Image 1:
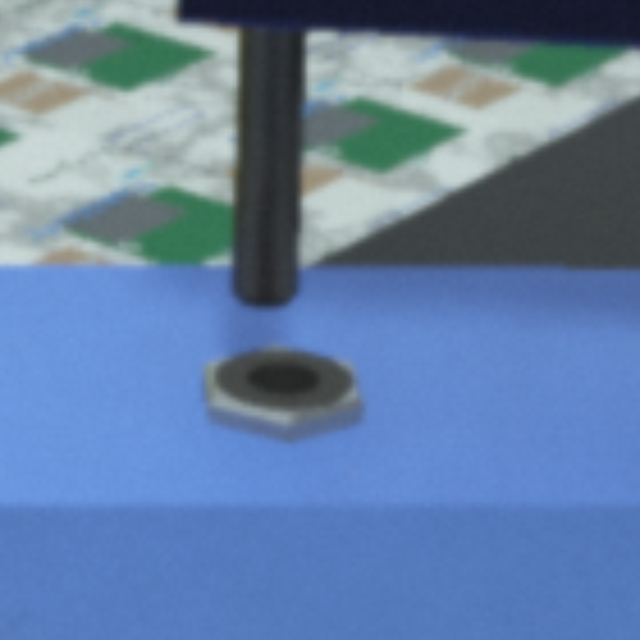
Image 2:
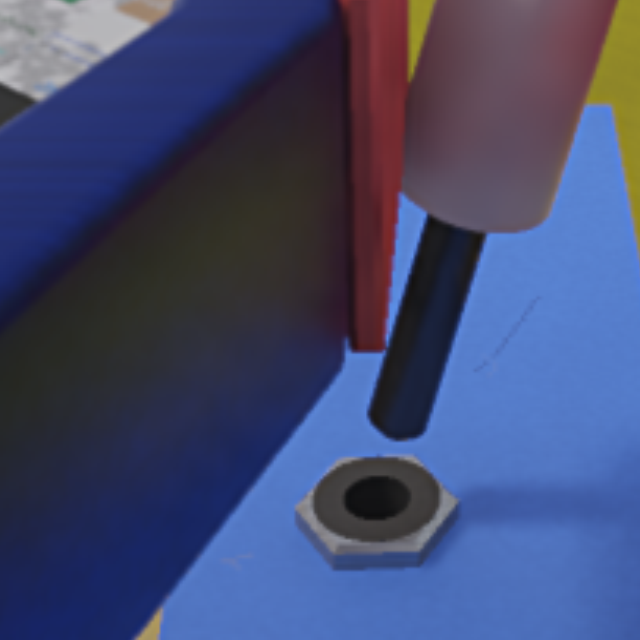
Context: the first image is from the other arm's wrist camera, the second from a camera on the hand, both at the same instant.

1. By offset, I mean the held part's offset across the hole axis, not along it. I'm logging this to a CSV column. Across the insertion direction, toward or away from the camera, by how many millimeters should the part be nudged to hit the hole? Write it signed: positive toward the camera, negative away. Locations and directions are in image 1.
1.1
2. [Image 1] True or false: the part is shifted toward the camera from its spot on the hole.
False
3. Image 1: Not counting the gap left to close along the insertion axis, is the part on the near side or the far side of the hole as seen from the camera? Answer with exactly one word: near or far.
far
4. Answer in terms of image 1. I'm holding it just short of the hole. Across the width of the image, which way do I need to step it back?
To the right.
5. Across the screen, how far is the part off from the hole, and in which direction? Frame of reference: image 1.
1.4 mm to the left
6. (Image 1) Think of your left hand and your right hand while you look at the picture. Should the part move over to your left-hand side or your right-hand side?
It should move over to the right-hand side.
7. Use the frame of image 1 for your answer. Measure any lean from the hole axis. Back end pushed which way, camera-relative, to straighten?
Toward the camera.
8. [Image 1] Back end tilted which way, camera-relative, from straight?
Away from the camera.
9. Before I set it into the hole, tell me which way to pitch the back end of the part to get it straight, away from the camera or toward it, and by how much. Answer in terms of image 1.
Toward the camera by 15.8°
